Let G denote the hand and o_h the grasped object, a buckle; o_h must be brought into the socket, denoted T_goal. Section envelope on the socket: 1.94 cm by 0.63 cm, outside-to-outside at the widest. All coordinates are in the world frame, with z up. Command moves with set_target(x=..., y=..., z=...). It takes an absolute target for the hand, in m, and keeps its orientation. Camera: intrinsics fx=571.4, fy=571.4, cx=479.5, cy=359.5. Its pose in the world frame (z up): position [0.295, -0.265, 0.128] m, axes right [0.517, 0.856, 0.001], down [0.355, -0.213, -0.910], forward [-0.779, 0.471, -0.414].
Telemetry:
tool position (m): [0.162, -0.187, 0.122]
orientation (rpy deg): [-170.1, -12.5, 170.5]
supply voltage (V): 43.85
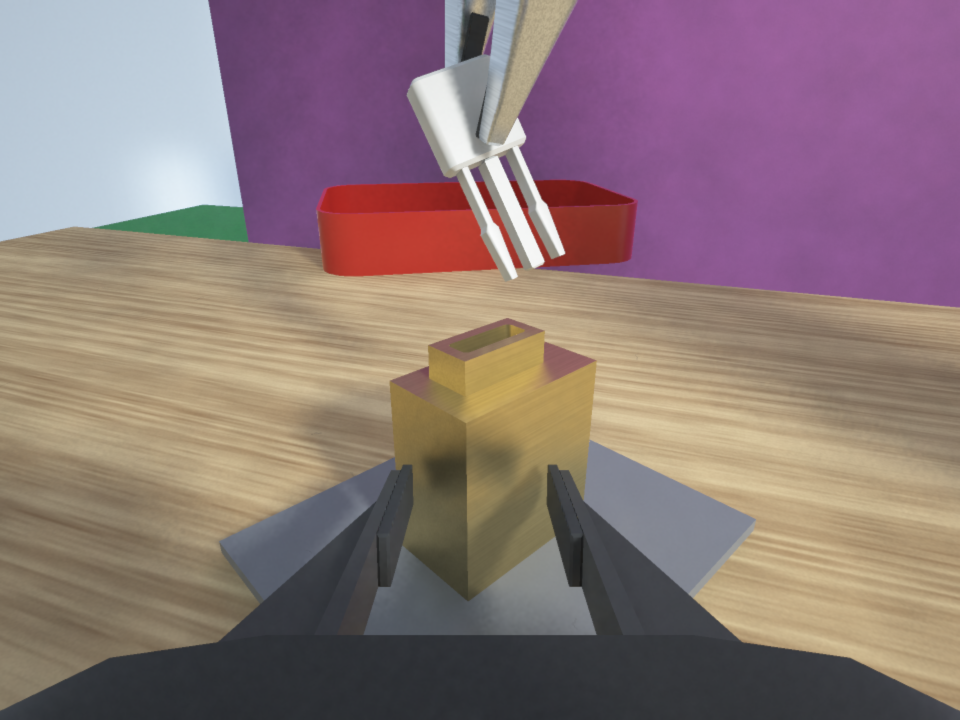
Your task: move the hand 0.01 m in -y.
set_target(x=0.162, y=-0.197, z=0.122)
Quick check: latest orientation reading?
[-170.1, -12.5, 170.5]
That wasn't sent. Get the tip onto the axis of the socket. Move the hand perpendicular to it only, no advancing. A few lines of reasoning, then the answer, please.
Now at [0.162, -0.187, 0.122]
Move by [0.012, -0.022, 0.000]
x: 0.162 + 0.012 = 0.174
y: -0.187 - 0.022 = -0.209
z: 0.122 + 0.000 = 0.122
=> set_target(x=0.174, y=-0.209, z=0.122)
